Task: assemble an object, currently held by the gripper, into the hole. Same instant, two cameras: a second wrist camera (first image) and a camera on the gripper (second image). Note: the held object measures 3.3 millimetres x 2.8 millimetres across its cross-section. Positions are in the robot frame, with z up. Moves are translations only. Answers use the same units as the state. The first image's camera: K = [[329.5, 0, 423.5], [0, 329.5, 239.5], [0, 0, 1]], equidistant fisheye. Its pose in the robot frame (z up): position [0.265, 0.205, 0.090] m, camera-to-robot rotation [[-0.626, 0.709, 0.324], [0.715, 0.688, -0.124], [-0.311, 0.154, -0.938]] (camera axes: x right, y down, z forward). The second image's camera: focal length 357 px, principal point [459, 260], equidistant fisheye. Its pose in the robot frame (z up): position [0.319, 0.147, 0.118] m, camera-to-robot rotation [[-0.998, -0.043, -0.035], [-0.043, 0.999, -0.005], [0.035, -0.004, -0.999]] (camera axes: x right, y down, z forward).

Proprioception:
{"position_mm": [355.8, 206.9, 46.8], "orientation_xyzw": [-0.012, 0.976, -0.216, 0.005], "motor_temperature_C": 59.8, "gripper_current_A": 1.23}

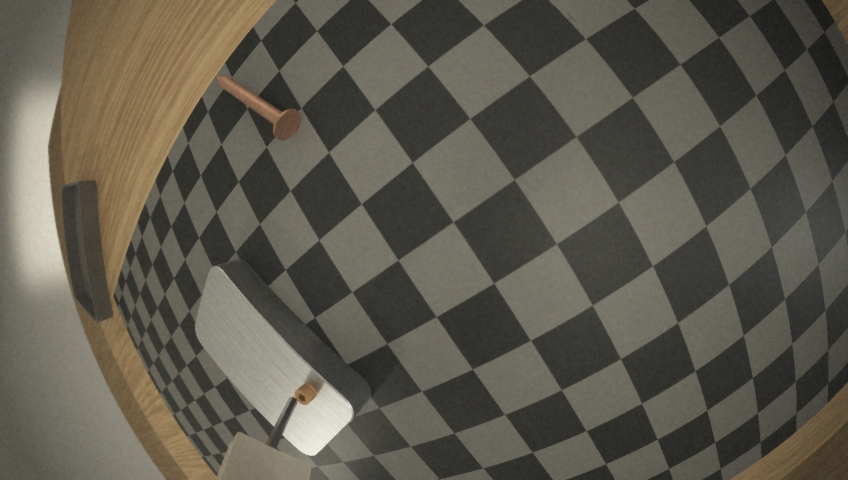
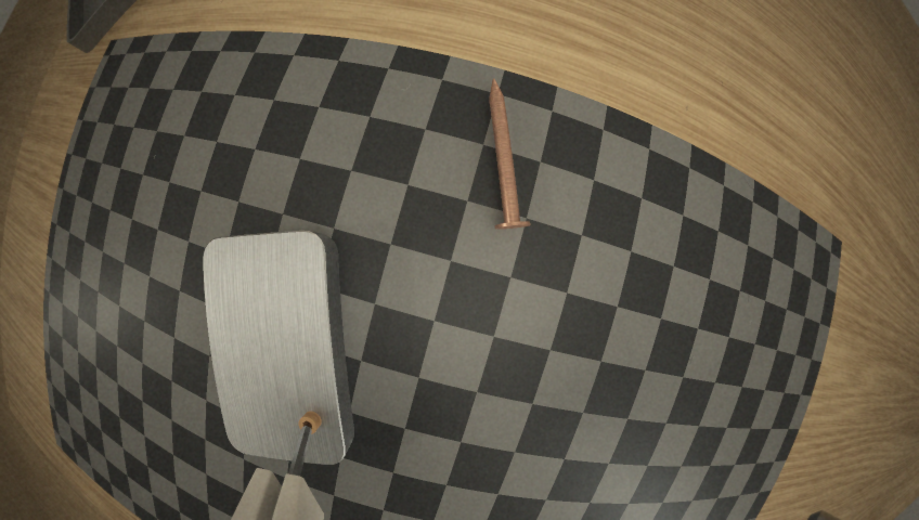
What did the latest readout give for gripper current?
1.23 A

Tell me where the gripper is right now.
[355.8, 206.9, 46.8]
